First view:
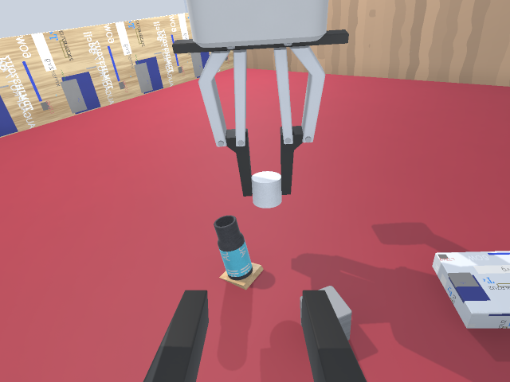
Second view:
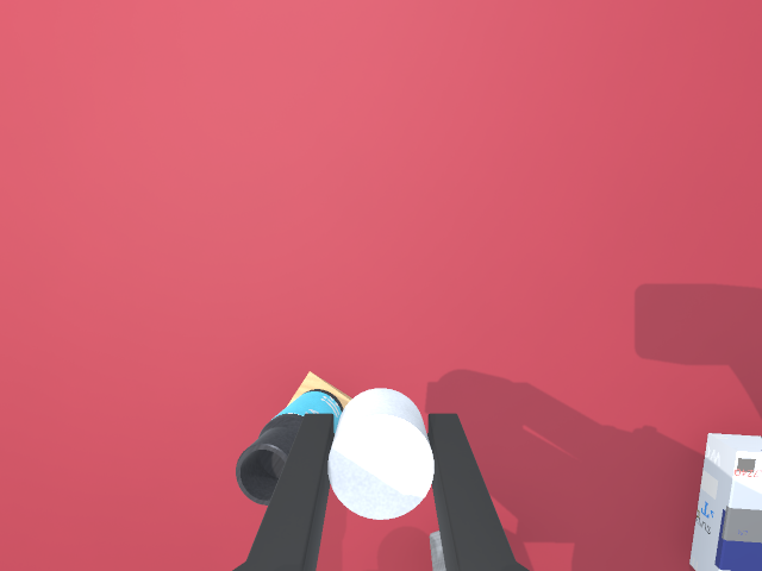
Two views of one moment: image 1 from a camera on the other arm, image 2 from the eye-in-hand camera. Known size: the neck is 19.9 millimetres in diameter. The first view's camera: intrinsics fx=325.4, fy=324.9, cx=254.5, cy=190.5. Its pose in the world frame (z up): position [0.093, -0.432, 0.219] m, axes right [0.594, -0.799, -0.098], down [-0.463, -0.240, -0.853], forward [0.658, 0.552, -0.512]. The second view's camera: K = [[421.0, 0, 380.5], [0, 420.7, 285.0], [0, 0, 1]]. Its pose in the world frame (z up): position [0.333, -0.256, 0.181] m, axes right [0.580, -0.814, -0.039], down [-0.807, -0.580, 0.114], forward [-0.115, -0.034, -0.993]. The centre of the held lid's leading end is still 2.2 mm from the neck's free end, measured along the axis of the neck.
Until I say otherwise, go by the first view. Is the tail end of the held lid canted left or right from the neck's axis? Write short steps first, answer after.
Leading end at (267, 201)
20 mm back along its center line: (266, 180)
If it were straight, that would be at (262, 181)
The difference has a component of 3.7 px right
At about 1.16 px/mm, that's 3.7 / 1.16 = 3.2 mm
Its tail end leans asin(3.2 / 20) = 9° that way, so its leading end points left
=> right
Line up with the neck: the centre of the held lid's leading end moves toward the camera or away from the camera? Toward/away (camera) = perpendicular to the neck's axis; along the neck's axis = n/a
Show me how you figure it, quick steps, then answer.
The first view: leading end at (267, 201), neck at (224, 221)
The second view: leading end at (381, 430), neck at (264, 475)
Let g be the gap along the axis, d the offset away from the first view's camera, and s the offset to the right in the first view
s ≈ 40.1 mm
In the first view it looks 5.3 mm out along the axis: 0.87 g + 0.49 d - 0.04 s = 5.3
In the second view it looks -29.9 mm out along the axis: 0.57 g - 0.5 d - 0.65 s = -29.9
Solving: g = 2.2 mm, d = 10.2 mm
=> toward
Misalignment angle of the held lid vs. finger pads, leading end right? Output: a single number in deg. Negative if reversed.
0
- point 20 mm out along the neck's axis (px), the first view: (218, 201)
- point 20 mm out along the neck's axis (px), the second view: (231, 510)
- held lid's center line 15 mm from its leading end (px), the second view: (381, 452)
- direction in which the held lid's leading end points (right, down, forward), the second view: [0.00, -0.02, 1.00]
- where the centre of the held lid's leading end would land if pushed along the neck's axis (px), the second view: (382, 428)
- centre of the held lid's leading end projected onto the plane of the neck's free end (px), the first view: (267, 203)
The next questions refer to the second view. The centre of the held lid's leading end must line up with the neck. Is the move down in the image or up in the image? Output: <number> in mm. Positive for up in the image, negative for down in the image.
-17.3
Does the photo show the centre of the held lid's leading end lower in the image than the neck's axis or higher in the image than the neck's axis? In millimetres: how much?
17.3 mm higher
